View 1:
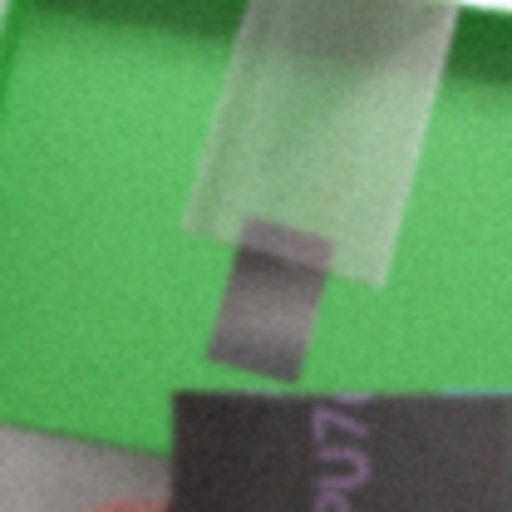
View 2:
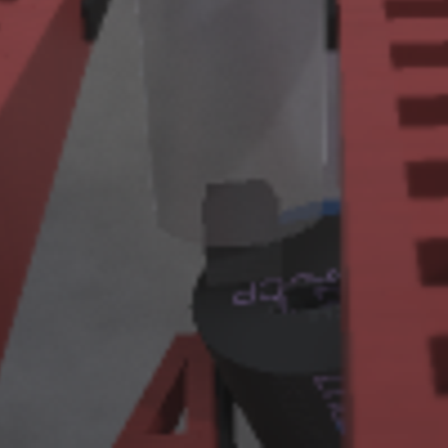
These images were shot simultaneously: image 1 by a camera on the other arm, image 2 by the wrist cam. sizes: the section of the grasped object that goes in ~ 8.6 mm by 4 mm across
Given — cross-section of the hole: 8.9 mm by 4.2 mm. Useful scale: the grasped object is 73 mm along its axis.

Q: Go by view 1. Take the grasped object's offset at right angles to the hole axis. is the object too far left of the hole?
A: yes
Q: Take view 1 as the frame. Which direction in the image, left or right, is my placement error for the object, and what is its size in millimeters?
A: Left, 7 mm
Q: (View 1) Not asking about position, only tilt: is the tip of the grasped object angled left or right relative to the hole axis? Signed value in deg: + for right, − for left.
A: -15
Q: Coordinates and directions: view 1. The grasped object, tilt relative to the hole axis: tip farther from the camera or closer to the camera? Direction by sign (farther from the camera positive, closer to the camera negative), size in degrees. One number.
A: 3
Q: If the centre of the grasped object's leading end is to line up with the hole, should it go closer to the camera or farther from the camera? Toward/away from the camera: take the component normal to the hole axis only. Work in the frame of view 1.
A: Closer
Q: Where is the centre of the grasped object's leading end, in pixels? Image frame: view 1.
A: [249, 372]
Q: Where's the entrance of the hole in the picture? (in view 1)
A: [329, 394]
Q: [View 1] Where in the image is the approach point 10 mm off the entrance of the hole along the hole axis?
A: [330, 280]
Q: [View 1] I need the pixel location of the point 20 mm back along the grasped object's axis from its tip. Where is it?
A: [308, 163]
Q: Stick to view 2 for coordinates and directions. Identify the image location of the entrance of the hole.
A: [310, 295]
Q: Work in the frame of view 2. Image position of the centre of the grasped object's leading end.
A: [241, 272]
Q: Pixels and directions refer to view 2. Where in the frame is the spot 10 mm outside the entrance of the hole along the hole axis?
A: [285, 238]
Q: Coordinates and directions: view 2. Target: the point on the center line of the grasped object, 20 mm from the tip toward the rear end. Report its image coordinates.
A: [236, 151]
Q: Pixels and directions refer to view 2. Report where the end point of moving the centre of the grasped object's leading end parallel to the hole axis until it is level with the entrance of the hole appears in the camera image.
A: [246, 282]
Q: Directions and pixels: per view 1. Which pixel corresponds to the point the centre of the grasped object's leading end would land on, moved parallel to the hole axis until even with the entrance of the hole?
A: [249, 391]
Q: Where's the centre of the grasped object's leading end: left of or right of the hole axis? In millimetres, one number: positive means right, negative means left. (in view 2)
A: -6
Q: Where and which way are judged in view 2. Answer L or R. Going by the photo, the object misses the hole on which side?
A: L
